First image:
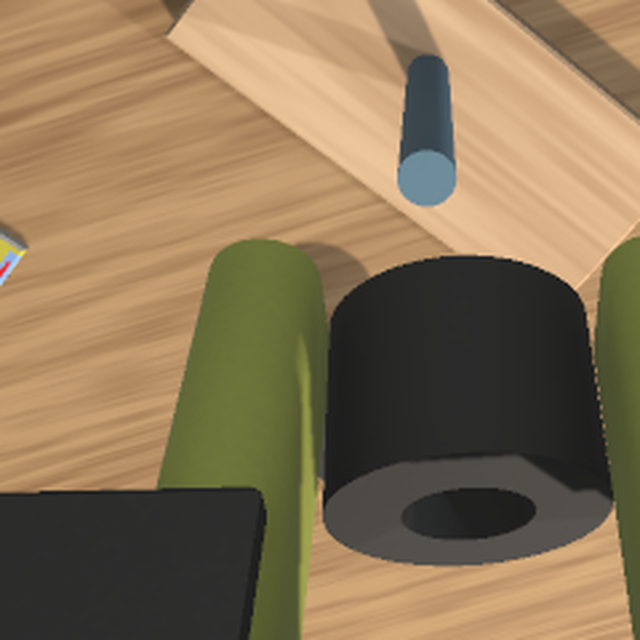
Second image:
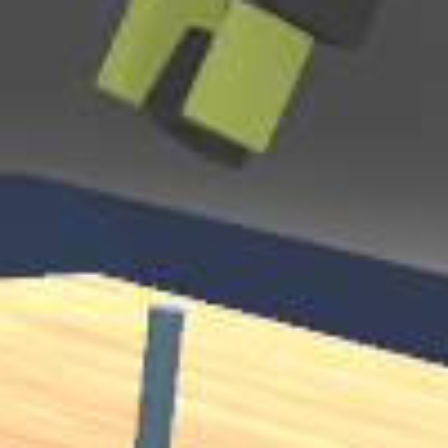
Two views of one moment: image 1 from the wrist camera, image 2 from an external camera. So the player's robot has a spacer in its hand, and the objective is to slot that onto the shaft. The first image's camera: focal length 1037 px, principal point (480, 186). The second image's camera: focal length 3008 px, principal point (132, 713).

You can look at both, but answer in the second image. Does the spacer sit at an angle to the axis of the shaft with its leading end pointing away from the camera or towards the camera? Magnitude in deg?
19° towards
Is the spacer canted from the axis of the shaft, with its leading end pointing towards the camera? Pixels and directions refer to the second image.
Yes
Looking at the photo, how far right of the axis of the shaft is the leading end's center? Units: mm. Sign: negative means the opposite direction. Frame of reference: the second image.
1
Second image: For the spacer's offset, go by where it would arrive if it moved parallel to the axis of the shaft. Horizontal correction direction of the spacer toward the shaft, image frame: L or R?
L
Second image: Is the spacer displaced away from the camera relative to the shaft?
Yes
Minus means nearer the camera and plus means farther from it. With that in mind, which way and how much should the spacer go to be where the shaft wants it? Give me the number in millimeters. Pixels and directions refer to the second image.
-4 mm
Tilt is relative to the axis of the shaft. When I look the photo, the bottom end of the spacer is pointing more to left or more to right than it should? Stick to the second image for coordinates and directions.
left
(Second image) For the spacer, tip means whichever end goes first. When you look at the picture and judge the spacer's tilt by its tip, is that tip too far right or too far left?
The tip is too far left.
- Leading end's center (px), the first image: (458, 327)
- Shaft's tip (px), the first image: (426, 178)
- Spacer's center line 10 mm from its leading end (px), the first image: (463, 424)
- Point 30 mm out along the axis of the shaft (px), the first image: (425, 278)
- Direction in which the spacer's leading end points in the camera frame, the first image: [-0.06, -0.77, 0.63]
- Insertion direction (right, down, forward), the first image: [-0.04, -0.33, 0.94]
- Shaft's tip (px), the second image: (167, 307)
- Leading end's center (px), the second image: (190, 136)
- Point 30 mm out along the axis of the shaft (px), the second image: (182, 161)
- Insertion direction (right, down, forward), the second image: [-0.10, 0.95, 0.31]
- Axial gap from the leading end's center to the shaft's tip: 35 mm
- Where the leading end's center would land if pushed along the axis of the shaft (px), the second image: (172, 303)
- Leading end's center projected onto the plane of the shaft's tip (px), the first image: (451, 202)
